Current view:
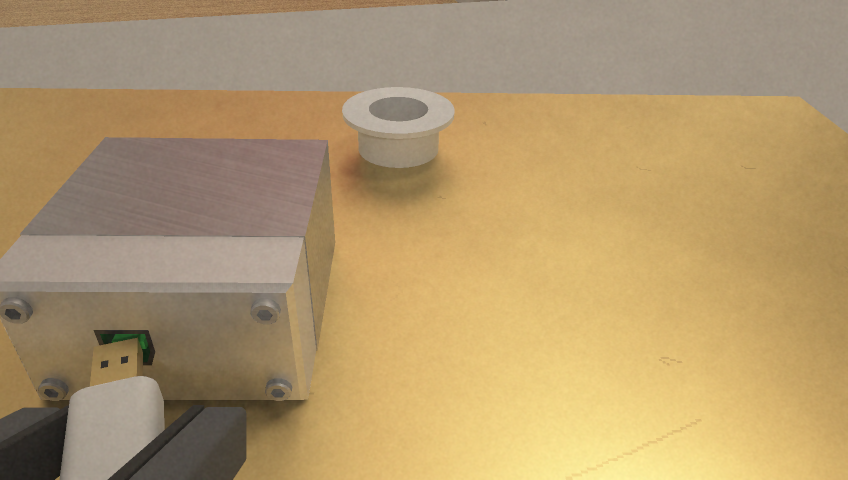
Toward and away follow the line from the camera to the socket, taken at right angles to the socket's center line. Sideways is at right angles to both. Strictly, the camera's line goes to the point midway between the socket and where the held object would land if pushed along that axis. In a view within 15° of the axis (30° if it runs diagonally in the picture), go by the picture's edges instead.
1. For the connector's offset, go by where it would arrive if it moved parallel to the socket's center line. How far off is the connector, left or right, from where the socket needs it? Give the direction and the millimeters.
0.6 mm left
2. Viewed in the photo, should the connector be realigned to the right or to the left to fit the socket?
Right
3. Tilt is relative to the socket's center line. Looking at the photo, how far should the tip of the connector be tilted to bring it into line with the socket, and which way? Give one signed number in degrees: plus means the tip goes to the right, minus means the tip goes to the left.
16°
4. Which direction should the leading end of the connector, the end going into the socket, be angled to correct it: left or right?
right
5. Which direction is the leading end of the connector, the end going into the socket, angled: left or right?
left
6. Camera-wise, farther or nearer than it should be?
Farther
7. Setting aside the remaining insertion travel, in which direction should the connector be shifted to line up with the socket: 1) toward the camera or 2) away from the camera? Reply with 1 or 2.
1
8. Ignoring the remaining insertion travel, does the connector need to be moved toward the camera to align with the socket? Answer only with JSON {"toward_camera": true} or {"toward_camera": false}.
{"toward_camera": true}
